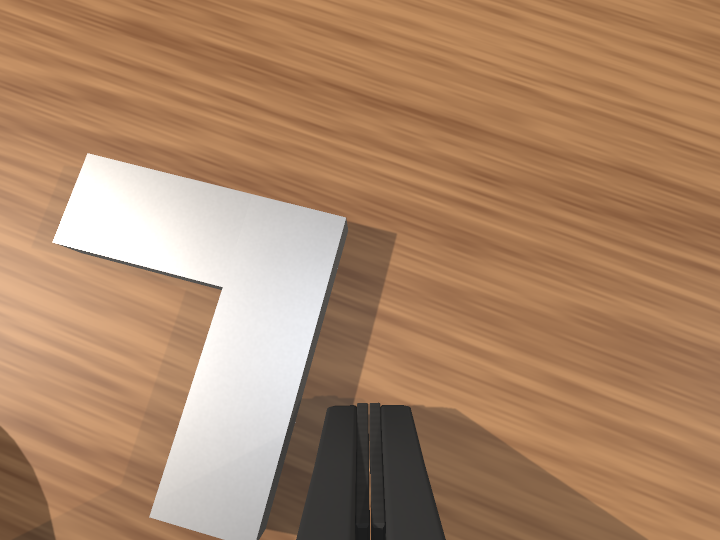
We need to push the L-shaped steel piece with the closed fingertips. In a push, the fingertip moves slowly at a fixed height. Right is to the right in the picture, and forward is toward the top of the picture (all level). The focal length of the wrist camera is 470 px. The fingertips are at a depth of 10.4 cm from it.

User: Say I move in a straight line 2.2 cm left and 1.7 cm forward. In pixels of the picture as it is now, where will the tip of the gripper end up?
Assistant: (272, 343)

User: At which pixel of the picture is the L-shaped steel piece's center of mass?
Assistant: (222, 308)

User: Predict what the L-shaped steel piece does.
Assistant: It slides along with almost no turn.

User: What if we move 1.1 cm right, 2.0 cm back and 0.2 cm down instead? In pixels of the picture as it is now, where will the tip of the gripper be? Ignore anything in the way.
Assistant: (420, 515)

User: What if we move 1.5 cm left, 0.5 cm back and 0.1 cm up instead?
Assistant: (301, 441)

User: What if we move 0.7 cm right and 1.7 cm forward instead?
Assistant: (399, 339)
